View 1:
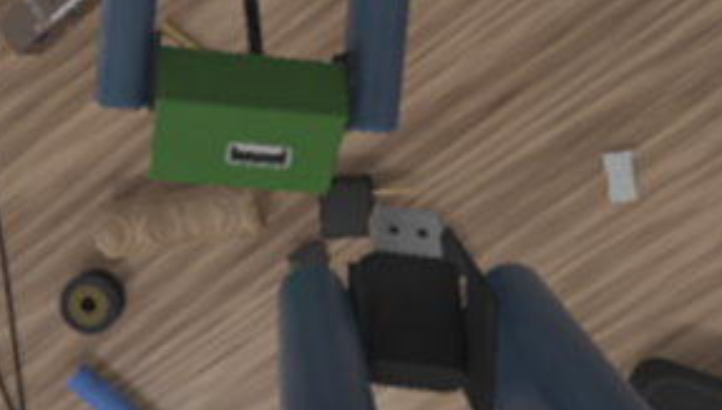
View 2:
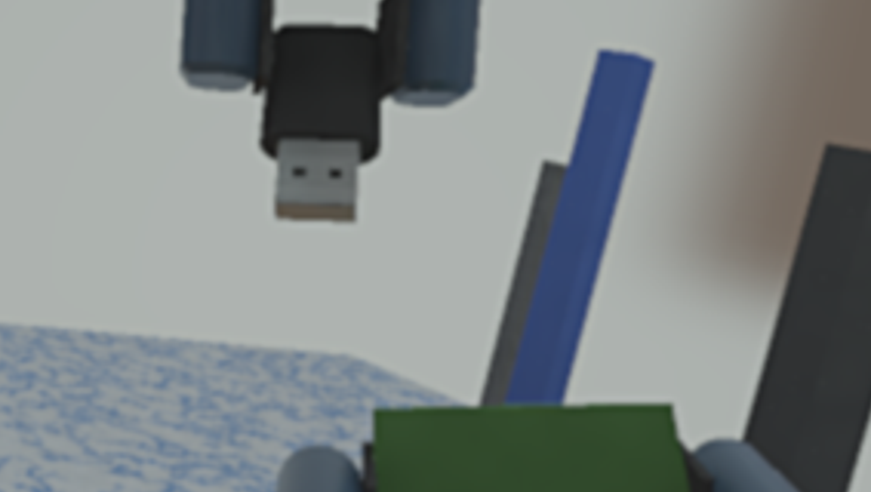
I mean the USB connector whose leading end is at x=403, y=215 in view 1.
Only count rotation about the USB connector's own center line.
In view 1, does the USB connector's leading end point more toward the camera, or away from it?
Away
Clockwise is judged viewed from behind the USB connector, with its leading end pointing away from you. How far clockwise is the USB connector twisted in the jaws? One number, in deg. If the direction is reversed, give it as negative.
8
